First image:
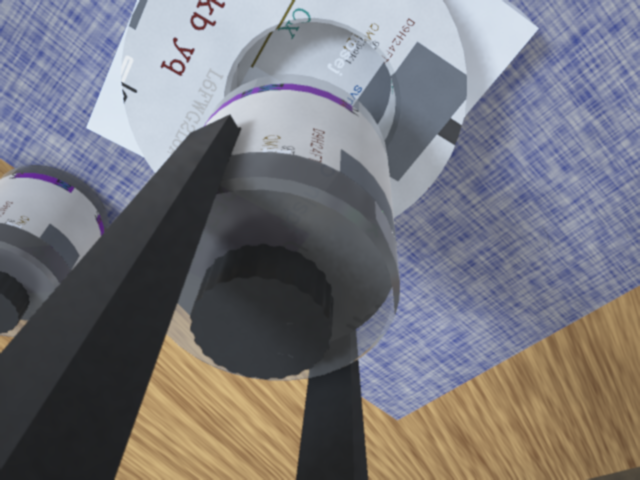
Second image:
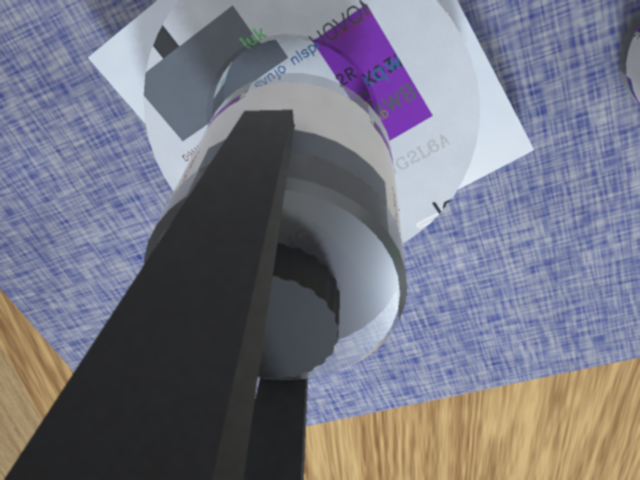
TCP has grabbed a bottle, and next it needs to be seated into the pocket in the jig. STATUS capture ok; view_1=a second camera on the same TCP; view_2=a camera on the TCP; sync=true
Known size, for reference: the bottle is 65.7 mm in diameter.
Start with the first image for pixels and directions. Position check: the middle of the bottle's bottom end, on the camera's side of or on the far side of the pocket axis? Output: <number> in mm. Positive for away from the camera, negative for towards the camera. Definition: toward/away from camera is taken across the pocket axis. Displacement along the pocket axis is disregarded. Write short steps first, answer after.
The first image: leading end at (293, 164), pocket at (312, 109)
The second image: leading end at (297, 163), pocket at (292, 124)
Let g be the gap along the axis, d the offset away from the first image's camera, and s the offset to the right in the first image
s ≈ -5.0 mm
In the first image it looks 19.3 mm out along the axis: 0.4 g + 0.92 d + 0.02 s = 19.3
In the second image it looks 12.4 mm out along the axis: 0.39 g - 0.9 d - 0.2 s = 12.4
Solving: g = 38.9 mm, d = 4.2 mm
Answer: +4.2
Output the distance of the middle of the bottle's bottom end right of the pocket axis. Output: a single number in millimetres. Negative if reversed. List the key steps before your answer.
Leading end at (293, 164), pocket at (312, 109)
Gap along the axis ≈ 39.0 mm
Pushed straight in, it lands at (298, 117)
Its miss has a component of 12.4 px left
Scale that way ≈ 2.47 px/mm
Offset = 12.4 / 2.47 = 5.0 mm
Answer: -5.0
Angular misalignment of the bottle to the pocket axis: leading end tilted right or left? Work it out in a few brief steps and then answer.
Leading end at (293, 164)
50 mm back along its center line: (276, 248)
If it were straight, that would be at (282, 252)
The difference has a component of 6.0 px left
At about 3.6 px/mm, that's 6.0 / 3.6 = 1.7 mm
Its rear end leans asin(1.7 / 50) = 2° that way, so its leading end points right
Answer: right
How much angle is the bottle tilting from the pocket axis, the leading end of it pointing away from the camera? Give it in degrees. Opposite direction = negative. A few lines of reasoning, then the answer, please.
If it were straight, the bottle would be seen about 29° from end-on
It's seen about 28° from end-on
Its rear end leans 29 - 28 = 1° towards the camera, so its leading end points away from the camera
Answer: +1
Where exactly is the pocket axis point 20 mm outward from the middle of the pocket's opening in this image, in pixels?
(310, 131)
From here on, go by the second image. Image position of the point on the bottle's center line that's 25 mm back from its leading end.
(291, 200)
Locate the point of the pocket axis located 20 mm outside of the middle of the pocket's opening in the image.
(286, 143)
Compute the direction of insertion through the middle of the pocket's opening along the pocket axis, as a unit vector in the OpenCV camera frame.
[0.07, -0.55, 0.83]
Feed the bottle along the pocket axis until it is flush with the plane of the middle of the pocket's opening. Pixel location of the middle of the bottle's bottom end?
(307, 122)
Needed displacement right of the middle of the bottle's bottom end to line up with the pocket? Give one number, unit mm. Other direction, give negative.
-5.9
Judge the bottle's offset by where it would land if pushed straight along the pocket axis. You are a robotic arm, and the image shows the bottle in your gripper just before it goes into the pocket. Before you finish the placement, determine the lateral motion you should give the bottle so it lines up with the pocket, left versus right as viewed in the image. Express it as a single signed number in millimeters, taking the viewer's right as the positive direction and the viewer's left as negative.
-5.9 mm
